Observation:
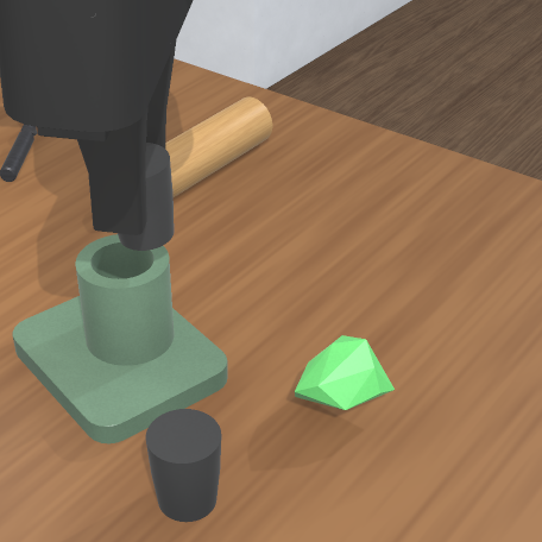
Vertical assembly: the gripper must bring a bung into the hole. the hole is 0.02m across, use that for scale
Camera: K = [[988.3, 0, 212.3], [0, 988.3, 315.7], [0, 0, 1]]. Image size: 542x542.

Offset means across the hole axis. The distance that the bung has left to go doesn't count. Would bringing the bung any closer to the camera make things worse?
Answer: Yes
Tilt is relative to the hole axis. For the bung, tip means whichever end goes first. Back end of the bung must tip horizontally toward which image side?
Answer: Right
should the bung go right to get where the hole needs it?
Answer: no
